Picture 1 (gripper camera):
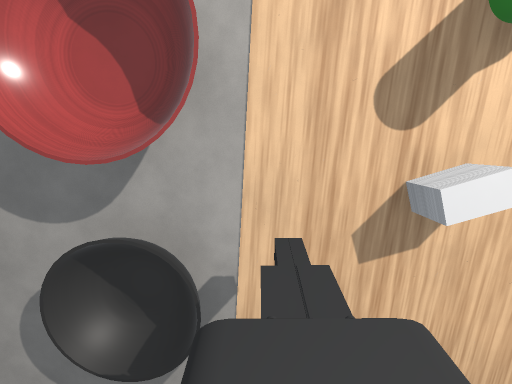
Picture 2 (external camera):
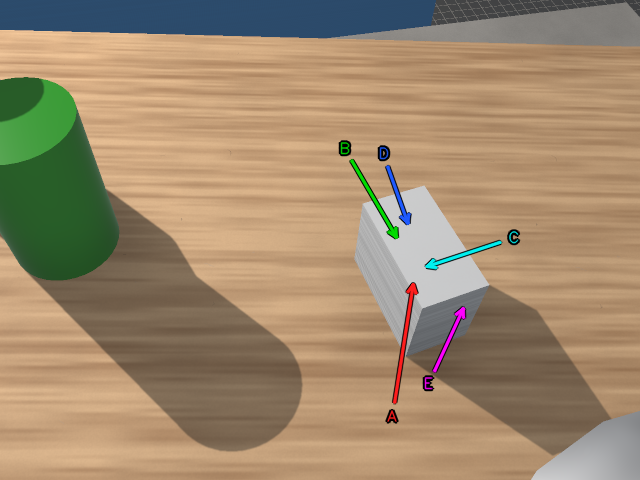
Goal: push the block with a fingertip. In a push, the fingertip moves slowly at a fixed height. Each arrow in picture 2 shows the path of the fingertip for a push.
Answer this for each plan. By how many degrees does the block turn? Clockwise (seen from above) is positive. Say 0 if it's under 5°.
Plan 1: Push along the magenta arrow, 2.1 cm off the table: -16
